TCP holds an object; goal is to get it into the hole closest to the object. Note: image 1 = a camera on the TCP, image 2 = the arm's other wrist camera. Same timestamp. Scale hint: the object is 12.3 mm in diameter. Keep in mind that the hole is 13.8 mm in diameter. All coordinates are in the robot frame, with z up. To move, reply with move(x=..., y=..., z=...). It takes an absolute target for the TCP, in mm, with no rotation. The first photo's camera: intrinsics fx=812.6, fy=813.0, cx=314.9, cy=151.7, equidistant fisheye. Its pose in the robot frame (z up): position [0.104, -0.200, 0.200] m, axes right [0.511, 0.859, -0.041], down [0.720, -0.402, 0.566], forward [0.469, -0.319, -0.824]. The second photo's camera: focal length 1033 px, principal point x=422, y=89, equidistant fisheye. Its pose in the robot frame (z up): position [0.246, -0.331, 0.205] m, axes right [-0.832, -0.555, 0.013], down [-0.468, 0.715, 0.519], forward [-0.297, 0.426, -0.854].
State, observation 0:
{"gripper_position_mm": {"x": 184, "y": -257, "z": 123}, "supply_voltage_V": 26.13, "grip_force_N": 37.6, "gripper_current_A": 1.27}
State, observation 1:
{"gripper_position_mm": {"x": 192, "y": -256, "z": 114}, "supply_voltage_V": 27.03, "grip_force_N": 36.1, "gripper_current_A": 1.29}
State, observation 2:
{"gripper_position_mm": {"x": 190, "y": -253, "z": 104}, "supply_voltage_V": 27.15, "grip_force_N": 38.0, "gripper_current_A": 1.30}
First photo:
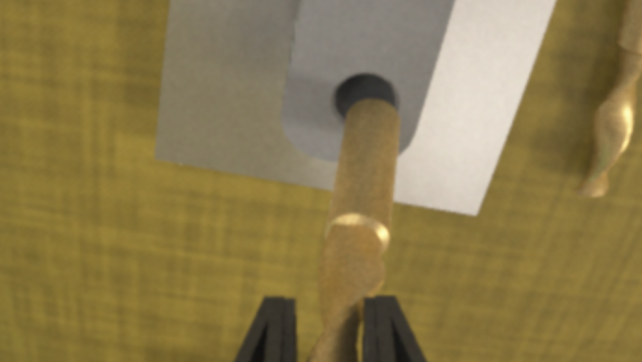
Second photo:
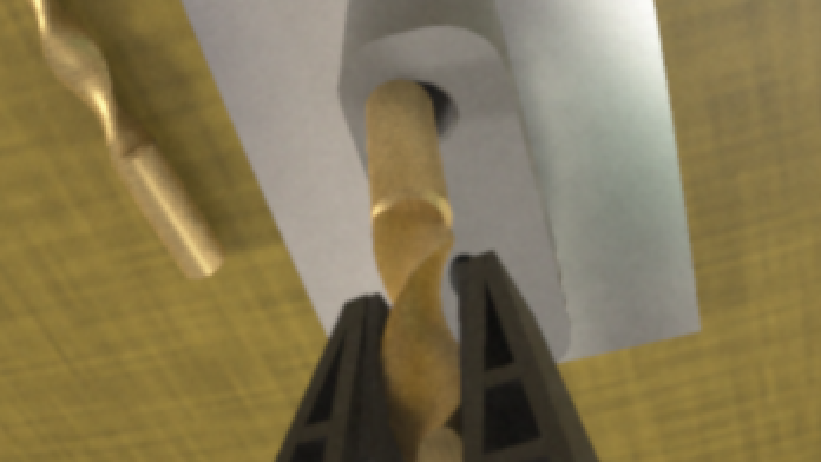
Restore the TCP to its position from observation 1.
move(x=192, y=-256, z=114)
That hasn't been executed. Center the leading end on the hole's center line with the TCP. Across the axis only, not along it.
move(x=186, y=-253, z=104)
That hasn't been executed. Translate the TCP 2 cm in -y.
move(x=190, y=-273, z=104)
